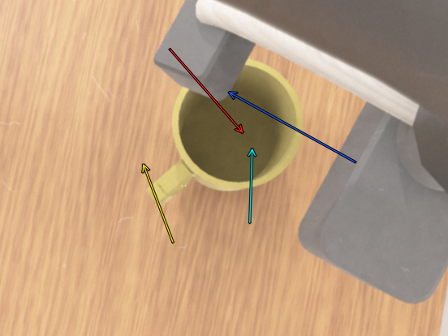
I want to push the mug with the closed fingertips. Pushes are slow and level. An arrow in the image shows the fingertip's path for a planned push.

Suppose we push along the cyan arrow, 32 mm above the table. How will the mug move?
It slides, and turns counterclockwise by about 35° (seen from above).
